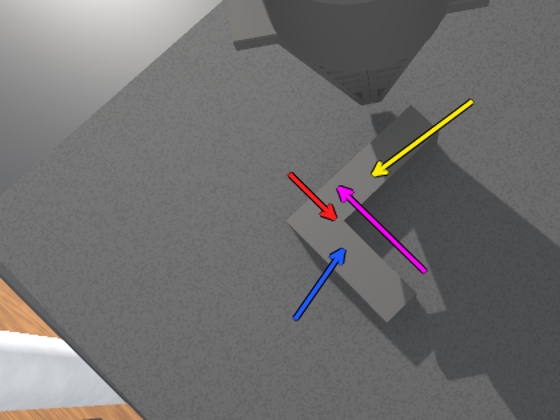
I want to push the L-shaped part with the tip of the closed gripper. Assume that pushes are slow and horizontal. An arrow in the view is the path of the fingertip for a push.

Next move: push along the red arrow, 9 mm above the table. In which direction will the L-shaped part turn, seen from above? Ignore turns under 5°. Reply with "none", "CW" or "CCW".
CCW
